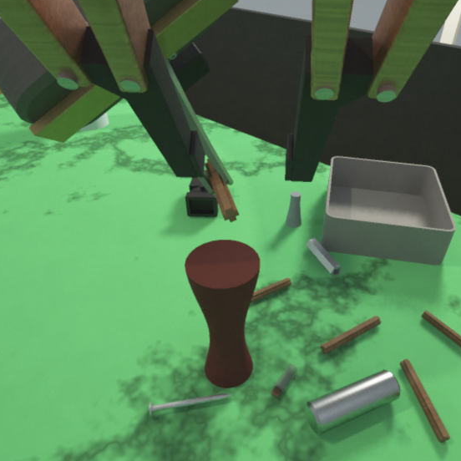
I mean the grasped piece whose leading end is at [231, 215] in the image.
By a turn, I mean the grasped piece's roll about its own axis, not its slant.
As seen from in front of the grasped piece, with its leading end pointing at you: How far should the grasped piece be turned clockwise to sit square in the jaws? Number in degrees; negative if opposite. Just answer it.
-16
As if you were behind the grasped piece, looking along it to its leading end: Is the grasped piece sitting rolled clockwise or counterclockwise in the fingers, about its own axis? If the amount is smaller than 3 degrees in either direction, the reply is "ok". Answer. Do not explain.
counterclockwise
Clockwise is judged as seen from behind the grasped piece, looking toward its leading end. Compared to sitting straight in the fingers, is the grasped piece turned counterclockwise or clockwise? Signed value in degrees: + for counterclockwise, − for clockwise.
16
